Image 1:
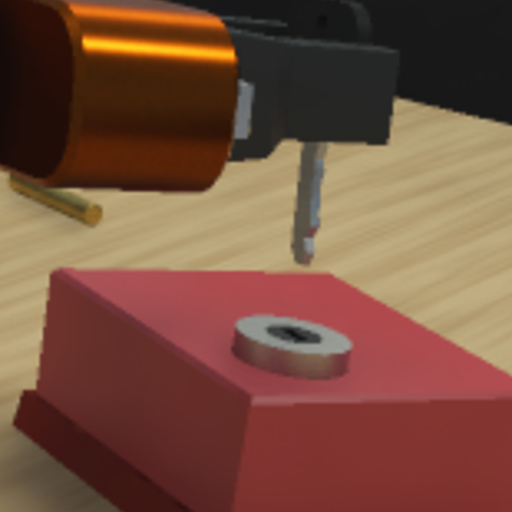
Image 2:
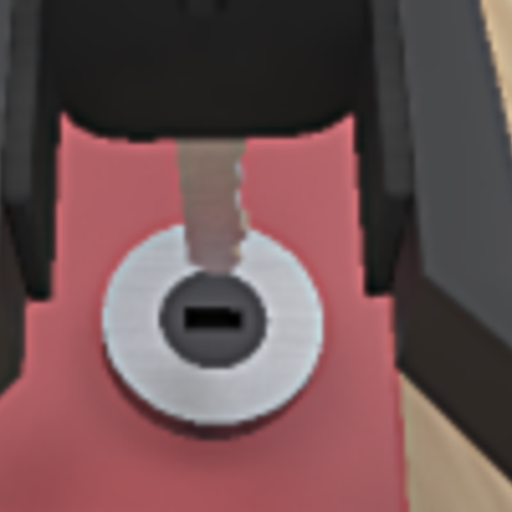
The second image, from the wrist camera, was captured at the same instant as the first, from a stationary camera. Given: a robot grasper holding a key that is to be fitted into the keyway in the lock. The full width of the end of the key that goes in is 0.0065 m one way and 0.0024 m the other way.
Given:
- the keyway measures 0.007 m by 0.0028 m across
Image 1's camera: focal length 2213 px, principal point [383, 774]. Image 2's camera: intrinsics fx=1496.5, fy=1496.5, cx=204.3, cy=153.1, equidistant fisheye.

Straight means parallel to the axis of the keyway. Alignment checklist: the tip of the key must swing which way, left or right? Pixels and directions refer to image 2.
left

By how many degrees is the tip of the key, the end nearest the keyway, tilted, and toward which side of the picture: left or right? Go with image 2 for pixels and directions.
6.9° to the right
